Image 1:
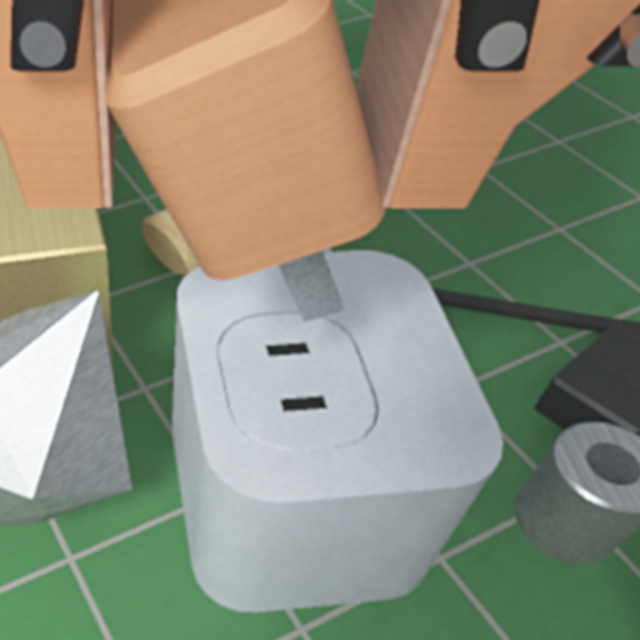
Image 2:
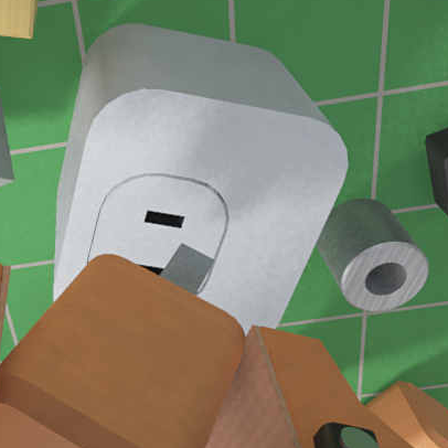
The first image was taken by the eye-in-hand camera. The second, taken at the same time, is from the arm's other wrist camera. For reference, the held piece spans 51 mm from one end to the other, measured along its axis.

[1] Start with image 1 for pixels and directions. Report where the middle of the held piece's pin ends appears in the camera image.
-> (317, 284)

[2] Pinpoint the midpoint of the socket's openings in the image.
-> (295, 375)

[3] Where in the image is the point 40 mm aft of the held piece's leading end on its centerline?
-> (233, 75)

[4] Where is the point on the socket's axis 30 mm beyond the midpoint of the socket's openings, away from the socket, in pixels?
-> (327, 239)

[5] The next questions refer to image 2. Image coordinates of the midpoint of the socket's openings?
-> (156, 246)

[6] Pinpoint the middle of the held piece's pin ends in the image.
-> (183, 280)

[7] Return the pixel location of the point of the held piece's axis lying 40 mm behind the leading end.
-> (91, 433)

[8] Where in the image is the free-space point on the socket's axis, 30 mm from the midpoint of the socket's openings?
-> (175, 347)

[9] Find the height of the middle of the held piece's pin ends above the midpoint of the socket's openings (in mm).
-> 17.1 mm

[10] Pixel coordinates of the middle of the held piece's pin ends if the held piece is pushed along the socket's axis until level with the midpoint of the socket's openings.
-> (171, 229)

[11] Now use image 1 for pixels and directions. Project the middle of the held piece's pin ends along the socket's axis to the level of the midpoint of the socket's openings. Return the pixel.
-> (300, 356)

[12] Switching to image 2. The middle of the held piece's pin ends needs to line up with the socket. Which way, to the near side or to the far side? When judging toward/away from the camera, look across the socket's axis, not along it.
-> Far side

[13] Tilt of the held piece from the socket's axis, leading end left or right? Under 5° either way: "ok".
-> Right

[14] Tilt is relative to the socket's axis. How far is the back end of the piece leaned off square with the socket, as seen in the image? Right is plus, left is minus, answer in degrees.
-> -24°

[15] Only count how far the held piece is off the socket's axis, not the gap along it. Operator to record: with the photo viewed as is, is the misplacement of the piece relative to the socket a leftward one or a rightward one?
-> Rightward

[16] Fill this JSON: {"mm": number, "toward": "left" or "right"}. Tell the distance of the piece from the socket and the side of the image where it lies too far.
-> {"mm": 3.7, "toward": "right"}

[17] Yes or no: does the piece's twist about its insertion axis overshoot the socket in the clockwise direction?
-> Yes

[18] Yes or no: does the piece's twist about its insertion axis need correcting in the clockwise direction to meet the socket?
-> No

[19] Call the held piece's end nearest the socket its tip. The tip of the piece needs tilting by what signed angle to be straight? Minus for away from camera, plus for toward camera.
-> +10°

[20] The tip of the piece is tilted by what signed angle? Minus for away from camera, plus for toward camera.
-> -10°

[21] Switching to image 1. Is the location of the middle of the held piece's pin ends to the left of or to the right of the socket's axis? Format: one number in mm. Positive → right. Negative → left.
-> 0.2
